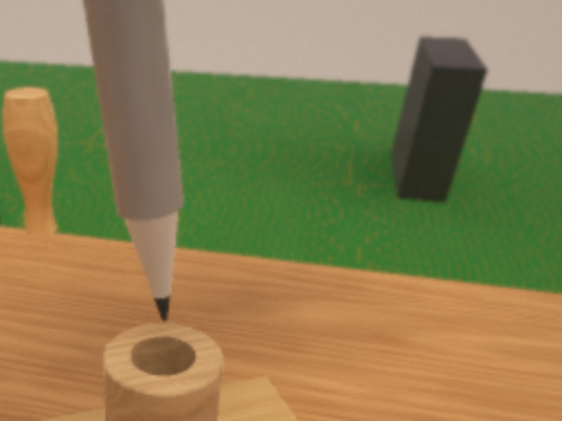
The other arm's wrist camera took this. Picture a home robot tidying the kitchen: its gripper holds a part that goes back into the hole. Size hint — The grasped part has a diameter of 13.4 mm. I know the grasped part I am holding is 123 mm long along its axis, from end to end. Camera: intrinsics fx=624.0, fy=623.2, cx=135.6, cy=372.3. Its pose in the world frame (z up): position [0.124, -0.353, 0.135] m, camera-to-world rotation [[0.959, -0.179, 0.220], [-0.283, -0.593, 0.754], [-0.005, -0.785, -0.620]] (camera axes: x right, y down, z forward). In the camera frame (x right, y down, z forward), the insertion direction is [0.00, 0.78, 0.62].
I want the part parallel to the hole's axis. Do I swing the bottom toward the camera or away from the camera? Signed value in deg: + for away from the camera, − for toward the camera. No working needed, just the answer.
2
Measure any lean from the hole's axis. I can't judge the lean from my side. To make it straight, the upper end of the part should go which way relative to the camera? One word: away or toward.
toward
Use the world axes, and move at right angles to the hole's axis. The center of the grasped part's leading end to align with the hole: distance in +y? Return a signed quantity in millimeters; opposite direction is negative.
-10.5
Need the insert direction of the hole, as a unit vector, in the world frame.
[0.00, 0.00, -1.00]
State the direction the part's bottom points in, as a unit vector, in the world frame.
[0.12, -0.08, -0.99]
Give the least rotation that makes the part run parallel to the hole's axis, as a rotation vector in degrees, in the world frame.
[4, 7, 0]
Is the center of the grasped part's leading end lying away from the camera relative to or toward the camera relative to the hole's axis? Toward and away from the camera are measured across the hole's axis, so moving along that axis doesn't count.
away
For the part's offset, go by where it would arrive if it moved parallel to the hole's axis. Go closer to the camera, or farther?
Closer.
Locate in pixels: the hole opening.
[162, 355]
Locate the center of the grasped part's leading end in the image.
[164, 319]
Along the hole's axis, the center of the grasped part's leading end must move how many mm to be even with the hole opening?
1.7 mm
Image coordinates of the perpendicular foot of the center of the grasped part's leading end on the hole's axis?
[163, 349]
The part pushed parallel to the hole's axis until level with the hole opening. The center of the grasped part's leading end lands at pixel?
[164, 325]
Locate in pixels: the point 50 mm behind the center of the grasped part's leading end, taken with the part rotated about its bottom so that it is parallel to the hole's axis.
[171, 79]
